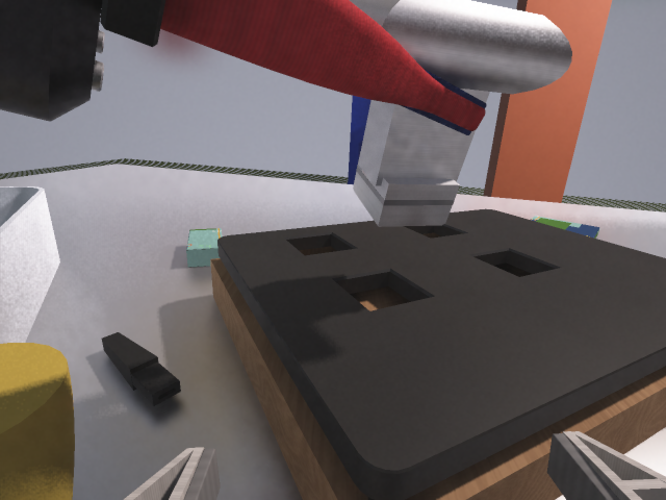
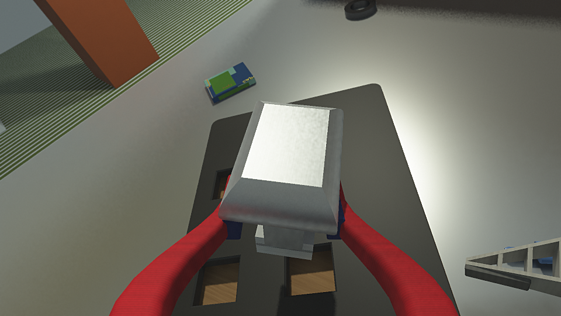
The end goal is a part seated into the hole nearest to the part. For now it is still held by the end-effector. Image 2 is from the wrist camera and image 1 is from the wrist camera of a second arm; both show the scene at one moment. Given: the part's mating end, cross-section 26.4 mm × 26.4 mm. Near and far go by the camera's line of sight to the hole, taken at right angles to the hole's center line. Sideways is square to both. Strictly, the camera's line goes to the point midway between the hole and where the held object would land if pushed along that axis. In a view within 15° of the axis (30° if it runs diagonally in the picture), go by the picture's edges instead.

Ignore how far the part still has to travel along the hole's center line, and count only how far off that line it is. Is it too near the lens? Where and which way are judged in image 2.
No

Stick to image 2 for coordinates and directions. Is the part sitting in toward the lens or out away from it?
out

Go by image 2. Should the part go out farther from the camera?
No

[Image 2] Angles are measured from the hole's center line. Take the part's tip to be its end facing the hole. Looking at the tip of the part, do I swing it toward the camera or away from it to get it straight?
Toward

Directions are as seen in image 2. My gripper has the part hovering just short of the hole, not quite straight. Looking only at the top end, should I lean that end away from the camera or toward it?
Away from the camera.

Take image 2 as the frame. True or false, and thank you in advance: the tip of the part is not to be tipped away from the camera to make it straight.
True

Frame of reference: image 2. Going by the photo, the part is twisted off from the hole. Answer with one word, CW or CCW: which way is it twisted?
CW

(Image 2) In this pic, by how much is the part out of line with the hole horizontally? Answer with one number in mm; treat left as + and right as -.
+0.8 mm

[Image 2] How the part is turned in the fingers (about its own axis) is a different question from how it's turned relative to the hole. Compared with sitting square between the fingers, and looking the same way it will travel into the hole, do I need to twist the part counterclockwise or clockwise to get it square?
counterclockwise

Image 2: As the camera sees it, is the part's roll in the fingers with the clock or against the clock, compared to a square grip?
with the clock

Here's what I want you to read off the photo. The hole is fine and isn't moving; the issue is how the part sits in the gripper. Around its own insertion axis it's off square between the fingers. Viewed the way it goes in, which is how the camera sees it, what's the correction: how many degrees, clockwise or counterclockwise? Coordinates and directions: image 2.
9 degrees counterclockwise

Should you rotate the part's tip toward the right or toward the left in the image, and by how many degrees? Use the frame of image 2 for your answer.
Toward the right, 15°

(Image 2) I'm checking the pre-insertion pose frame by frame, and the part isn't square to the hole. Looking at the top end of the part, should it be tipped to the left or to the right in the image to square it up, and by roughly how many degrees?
To the left, about 15°
